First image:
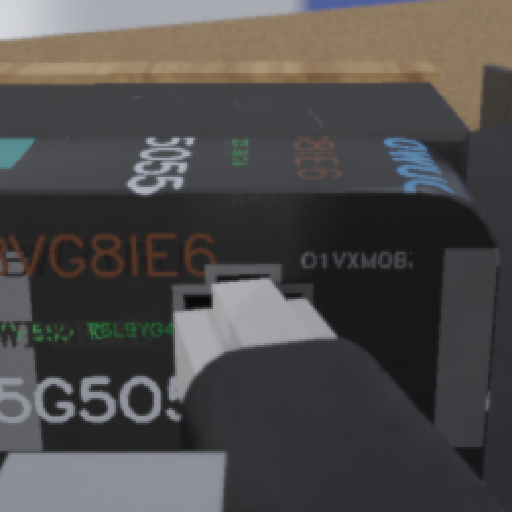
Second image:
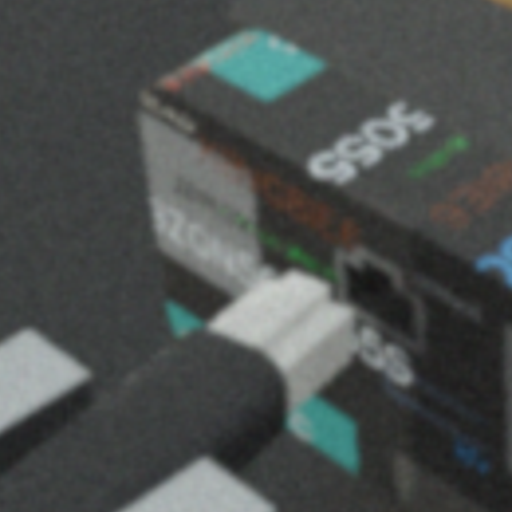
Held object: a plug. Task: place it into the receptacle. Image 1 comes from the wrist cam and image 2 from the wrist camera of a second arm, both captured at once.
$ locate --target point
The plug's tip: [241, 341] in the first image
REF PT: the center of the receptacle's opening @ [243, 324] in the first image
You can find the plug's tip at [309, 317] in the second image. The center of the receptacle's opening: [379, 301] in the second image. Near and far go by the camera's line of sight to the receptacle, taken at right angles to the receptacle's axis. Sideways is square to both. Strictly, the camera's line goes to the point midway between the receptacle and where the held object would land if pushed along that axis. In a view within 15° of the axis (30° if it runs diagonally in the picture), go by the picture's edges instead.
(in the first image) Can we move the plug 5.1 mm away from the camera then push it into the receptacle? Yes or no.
No. Tilt the plug's rear end 12° left and 10° away from the camera, pivoting on its leading end. Then make that move, and slide it straight in.
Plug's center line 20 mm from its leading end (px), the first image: [303, 460]
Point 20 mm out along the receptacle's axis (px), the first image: [237, 458]
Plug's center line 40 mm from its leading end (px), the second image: [95, 500]
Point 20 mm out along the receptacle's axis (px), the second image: [258, 388]
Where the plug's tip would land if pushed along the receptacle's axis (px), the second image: [378, 269]
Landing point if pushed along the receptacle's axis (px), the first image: [244, 279]
